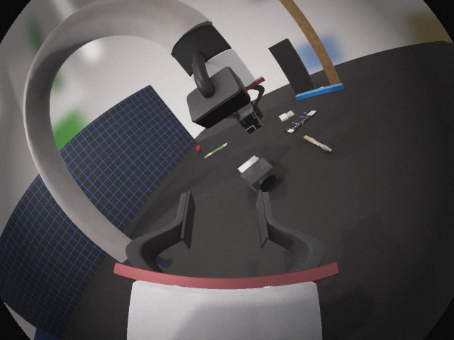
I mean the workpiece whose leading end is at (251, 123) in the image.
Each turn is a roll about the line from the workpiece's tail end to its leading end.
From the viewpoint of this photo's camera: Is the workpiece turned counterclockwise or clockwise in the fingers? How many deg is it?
Counterclockwise, 4°

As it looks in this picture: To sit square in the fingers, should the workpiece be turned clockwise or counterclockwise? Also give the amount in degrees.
Clockwise, 4°

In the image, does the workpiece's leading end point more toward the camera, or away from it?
Toward
